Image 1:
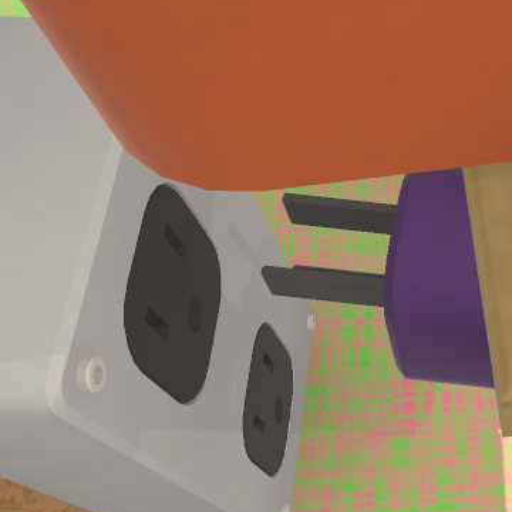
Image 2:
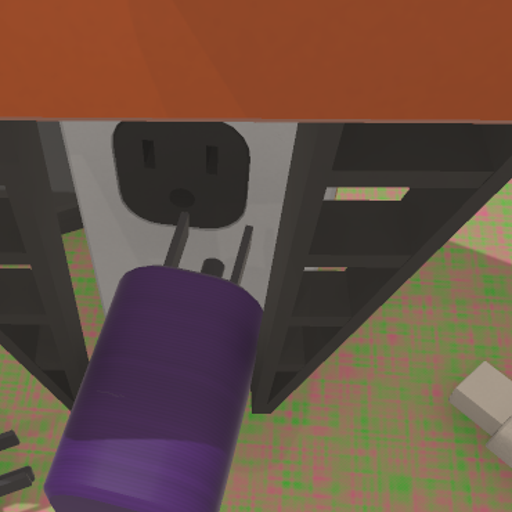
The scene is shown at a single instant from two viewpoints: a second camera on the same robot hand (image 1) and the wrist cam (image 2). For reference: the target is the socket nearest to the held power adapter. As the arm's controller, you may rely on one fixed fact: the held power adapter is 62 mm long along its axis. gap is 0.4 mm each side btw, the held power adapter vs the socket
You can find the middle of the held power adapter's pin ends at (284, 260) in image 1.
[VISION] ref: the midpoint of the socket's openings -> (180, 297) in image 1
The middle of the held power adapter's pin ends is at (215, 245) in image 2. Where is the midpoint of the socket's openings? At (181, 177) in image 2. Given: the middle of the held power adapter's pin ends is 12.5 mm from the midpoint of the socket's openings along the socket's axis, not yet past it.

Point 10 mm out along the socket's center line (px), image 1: (249, 298)
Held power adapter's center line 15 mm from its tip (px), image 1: (379, 271)
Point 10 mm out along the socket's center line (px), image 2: (172, 213)
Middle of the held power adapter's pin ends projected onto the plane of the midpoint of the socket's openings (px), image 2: (224, 199)
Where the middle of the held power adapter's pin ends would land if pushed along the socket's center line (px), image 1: (203, 259)
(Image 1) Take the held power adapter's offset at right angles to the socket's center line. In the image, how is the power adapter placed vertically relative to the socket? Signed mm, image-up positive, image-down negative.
+6 mm
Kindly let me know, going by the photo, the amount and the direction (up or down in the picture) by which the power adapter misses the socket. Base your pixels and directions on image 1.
Up, 6 mm
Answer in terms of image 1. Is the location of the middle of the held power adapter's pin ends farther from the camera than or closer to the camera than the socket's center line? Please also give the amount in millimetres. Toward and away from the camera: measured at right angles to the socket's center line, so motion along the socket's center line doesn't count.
9 mm farther
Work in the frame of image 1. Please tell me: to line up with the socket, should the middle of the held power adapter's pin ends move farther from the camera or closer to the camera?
Closer
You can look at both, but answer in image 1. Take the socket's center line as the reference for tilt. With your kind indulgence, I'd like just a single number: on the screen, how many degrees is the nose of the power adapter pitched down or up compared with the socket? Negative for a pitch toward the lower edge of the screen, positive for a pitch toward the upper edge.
+6°
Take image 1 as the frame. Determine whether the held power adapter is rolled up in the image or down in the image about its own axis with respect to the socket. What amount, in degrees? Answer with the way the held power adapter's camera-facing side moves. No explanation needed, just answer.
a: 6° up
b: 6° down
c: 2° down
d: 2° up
d
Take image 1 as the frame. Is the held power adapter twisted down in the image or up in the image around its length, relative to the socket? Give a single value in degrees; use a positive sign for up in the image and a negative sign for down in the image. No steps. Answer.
2
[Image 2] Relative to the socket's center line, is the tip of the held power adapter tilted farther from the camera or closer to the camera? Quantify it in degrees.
2° closer
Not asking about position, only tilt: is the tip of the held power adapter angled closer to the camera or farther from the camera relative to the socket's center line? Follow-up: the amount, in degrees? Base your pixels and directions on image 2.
2° closer
